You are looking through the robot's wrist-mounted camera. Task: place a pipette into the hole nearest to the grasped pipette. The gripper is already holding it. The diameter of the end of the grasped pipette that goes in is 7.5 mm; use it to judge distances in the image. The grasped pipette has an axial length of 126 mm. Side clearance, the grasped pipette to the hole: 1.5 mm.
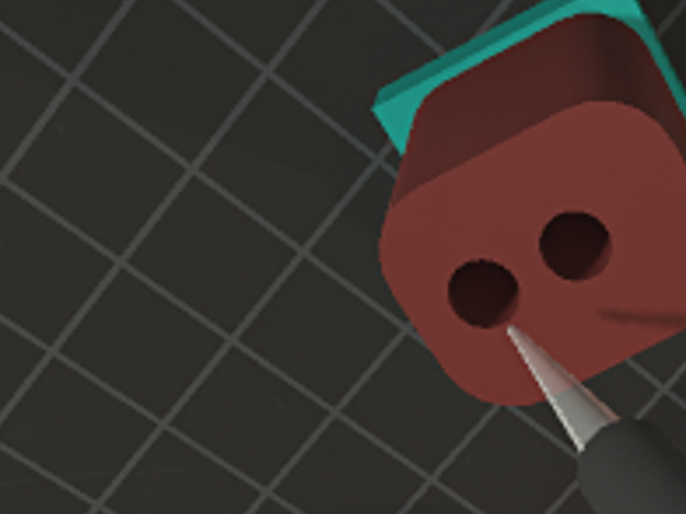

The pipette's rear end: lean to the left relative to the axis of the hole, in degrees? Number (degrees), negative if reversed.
-16
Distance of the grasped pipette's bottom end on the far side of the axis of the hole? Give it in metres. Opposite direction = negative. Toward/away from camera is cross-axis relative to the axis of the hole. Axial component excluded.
+0.0010
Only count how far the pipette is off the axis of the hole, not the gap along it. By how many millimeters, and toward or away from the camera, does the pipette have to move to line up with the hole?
1.0 mm toward the camera.
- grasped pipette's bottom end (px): (513, 330)
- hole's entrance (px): (483, 294)
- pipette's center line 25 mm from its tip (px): (566, 394)
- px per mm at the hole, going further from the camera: 6.6
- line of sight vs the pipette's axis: 24 degrees
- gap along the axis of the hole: 0.0107 m
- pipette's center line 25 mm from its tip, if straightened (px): (510, 400)
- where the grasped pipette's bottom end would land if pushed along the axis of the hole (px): (514, 304)
